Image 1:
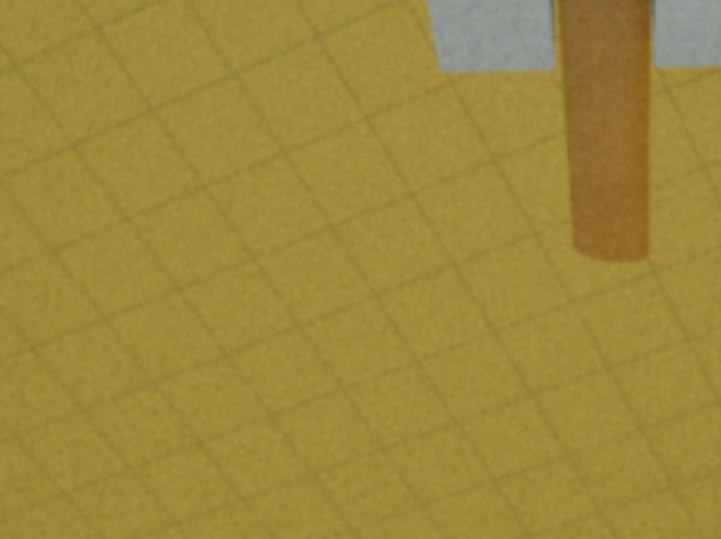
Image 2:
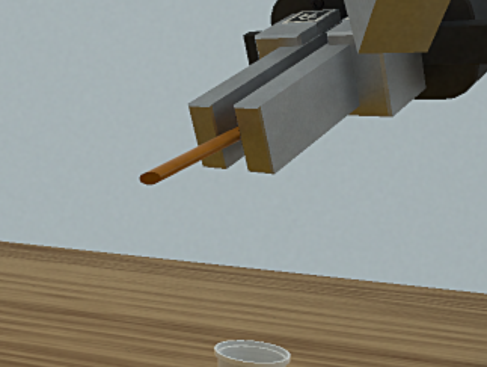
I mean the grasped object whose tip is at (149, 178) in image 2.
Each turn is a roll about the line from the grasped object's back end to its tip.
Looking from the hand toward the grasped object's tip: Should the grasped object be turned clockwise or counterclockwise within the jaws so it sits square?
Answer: counterclockwise

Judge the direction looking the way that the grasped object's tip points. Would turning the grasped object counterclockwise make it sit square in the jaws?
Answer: yes

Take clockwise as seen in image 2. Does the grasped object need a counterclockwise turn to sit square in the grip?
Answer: no

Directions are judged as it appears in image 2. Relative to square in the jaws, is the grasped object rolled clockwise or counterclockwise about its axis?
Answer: counterclockwise
